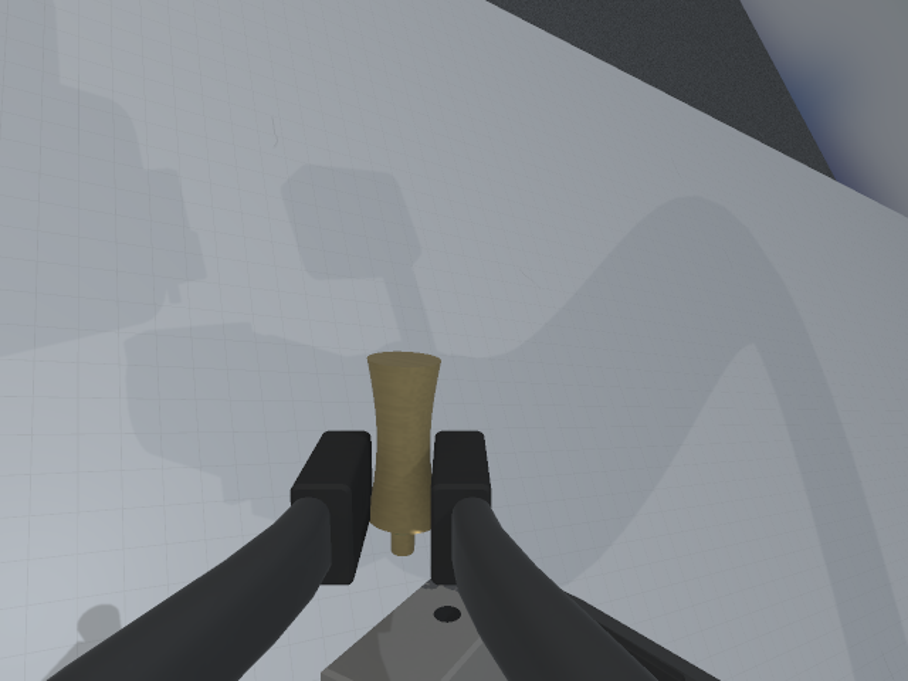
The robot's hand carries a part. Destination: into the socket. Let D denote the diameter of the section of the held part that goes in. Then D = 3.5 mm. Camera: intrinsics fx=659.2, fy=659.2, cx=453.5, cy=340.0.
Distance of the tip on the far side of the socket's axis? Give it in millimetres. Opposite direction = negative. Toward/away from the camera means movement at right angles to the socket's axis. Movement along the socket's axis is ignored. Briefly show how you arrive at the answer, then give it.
Tip at [402, 550], socket at [447, 614]
Gap along the axis ≈ 8.2 mm
Pushed straight in, it lands at [403, 600]
Its miss has a component of 15.1 px away from the camera
Scale that way ≈ 3.98 px/mm
Offset = 15.1 / 3.98 = 3.8 mm
Answer: 3.8

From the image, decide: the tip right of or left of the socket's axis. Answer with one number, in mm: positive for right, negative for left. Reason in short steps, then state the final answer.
Tip at [402, 550], socket at [447, 614]
Gap along the axis ≈ 8.2 mm
Pushed straight in, it lands at [403, 600]
Its miss has a component of 43.7 px left
Scale that way ≈ 6.72 px/mm
Offset = 43.7 / 6.72 = 6.5 mm
Answer: -6.5

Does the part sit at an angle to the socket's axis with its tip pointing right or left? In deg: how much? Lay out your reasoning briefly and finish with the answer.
Tip at [402, 550]
20 mm back along its center line: [403, 422]
If it were straight, that would be at [400, 422]
The difference has a component of 3.0 px right
At about 7.0 px/mm, that's 3.0 / 7.0 = 0.4 mm
Its back end leans asin(0.4 / 20) = 1° that way, so its tip points left
Answer: 1 degree left
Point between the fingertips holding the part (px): [403, 472]
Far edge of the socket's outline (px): [446, 605]
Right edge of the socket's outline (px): [461, 613]
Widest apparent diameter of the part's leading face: 24 px
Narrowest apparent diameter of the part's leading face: 12 px
